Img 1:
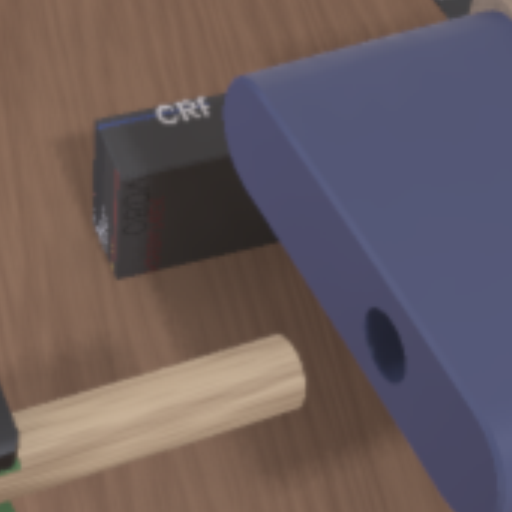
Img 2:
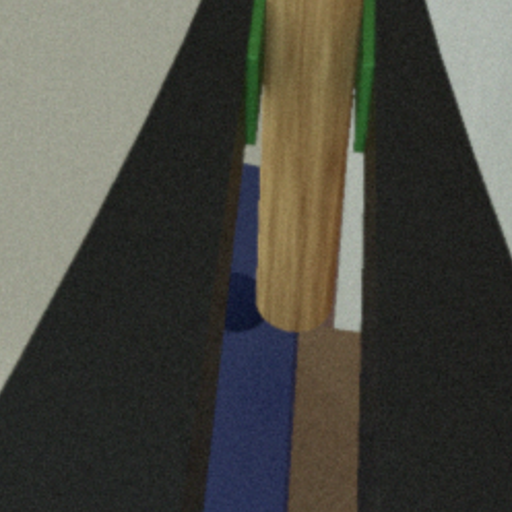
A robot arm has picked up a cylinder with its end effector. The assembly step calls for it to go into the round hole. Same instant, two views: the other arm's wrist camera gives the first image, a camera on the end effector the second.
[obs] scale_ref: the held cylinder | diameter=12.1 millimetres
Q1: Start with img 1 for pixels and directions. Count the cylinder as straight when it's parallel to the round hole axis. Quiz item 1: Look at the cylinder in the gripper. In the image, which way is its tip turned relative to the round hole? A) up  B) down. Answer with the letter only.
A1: B

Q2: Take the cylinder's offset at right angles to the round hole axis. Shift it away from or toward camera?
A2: Toward

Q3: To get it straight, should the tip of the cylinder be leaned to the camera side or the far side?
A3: Lean it 5° to the camera side.
